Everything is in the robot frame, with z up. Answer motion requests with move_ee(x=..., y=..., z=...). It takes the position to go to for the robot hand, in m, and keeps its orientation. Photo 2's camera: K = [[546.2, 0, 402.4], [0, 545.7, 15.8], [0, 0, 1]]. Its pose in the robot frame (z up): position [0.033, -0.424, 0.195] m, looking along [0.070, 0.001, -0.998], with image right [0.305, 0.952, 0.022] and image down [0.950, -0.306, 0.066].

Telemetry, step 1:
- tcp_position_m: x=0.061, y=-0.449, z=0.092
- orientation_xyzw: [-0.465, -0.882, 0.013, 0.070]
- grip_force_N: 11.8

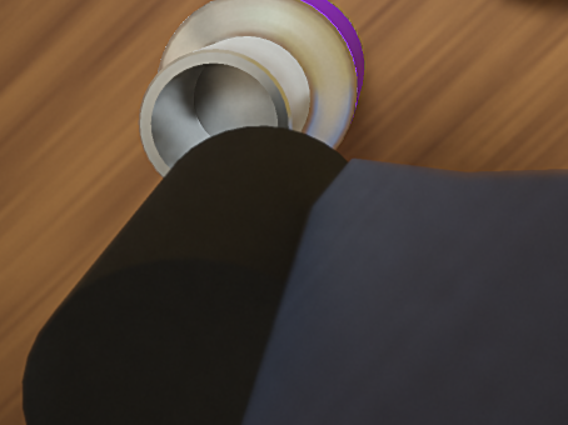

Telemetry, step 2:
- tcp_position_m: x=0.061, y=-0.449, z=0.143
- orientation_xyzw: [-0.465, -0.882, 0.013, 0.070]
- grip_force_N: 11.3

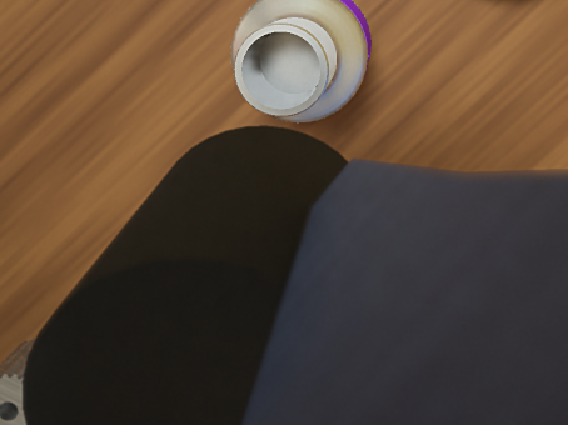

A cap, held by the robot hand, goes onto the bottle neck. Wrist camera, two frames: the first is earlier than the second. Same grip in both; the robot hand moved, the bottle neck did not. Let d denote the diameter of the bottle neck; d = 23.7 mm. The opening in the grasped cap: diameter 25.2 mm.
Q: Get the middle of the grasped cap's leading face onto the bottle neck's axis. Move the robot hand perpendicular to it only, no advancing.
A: move_ee(x=0.049, y=-0.457, z=0.143)

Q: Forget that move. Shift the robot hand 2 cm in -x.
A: move_ee(x=0.041, y=-0.449, z=0.143)

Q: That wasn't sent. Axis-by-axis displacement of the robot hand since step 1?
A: x=0.000, y=0.000, z=0.051
